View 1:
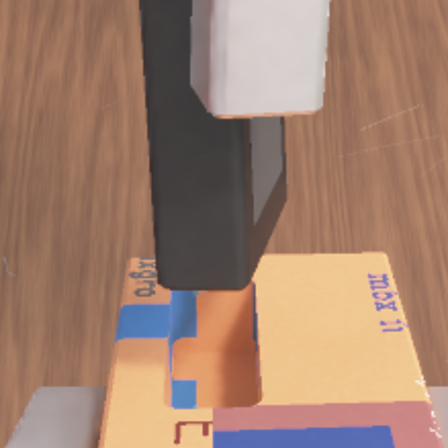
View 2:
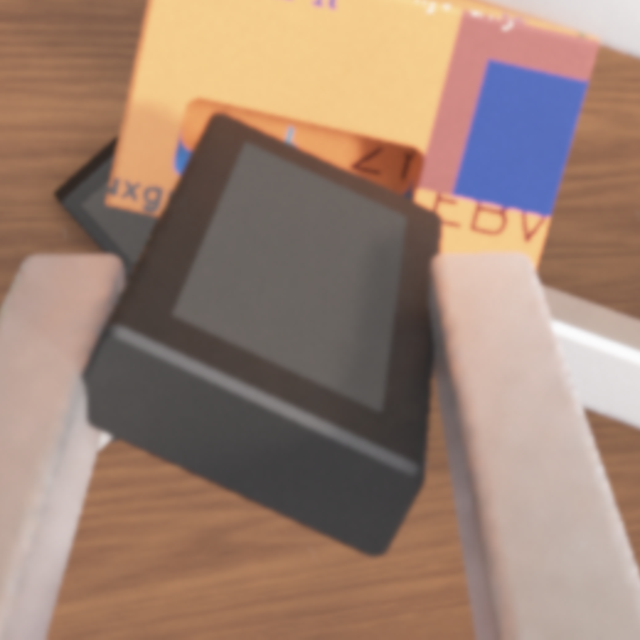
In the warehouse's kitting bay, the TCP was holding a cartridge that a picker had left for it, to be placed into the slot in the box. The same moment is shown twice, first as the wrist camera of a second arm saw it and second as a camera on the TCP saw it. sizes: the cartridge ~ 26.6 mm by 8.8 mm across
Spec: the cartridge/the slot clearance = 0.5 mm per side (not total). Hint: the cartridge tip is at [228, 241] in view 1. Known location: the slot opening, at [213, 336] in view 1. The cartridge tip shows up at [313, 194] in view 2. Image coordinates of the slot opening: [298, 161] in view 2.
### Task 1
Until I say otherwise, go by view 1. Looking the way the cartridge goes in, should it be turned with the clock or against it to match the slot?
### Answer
Against it
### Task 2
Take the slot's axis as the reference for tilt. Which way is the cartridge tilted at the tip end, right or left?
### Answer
Right
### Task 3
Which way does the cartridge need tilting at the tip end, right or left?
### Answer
Left
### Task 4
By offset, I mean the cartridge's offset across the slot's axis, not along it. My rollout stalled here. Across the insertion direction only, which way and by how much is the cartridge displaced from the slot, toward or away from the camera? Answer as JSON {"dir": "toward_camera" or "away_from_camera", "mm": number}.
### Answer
{"dir": "toward_camera", "mm": 1.8}
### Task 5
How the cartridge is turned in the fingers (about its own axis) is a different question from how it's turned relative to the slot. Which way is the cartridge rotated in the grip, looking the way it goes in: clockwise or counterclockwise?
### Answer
clockwise
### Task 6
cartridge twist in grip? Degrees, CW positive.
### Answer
+24°
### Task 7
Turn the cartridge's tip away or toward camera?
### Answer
away
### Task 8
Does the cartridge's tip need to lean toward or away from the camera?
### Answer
It needs to lean away from the camera.
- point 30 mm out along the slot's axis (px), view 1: [208, 67]
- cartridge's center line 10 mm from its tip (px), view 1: [223, 147]
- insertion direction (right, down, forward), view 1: [-0.01, 0.94, 0.34]
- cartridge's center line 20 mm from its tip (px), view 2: [288, 287]
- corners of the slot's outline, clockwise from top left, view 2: [187, 94], [428, 149], [407, 227], [170, 174]
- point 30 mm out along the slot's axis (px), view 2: [284, 287]
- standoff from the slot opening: 12.0 mm
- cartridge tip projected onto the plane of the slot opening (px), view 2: [317, 151]
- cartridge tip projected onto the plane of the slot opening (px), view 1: [229, 344]
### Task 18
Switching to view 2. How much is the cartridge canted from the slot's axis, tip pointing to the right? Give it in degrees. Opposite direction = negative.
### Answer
5
